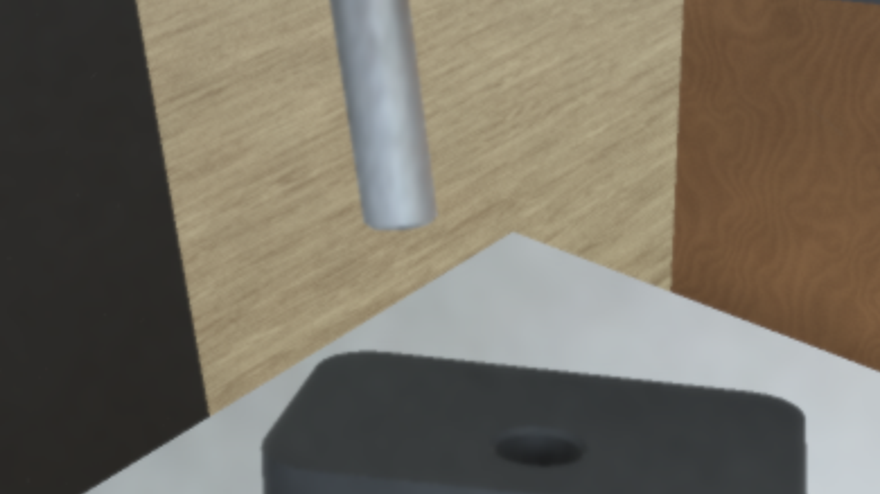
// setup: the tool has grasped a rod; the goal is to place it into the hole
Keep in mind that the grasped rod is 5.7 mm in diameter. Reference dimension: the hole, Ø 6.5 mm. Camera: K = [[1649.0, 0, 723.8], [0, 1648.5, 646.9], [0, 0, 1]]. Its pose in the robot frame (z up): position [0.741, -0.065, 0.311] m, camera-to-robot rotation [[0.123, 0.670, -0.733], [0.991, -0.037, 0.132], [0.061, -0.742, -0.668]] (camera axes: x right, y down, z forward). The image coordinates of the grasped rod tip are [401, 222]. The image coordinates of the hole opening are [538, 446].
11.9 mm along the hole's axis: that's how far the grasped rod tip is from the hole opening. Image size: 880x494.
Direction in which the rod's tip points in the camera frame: [0.05, 0.88, 0.47]
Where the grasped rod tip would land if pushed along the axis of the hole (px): [400, 367]
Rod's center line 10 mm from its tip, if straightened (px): [401, 90]

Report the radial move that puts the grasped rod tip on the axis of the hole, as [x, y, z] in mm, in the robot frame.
[14.7, 10.6, 2.3]

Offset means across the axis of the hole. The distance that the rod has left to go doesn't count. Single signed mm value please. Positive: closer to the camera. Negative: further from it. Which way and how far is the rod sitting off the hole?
-15

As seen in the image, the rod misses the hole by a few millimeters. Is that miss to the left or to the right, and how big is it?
To the left, 11 mm

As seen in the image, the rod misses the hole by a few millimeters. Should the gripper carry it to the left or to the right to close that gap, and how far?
To the right, 11 mm

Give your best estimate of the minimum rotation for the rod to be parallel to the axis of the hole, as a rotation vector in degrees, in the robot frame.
[-8, 3, -2]

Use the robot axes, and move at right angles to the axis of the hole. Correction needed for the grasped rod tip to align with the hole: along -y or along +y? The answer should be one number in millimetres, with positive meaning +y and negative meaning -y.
+11
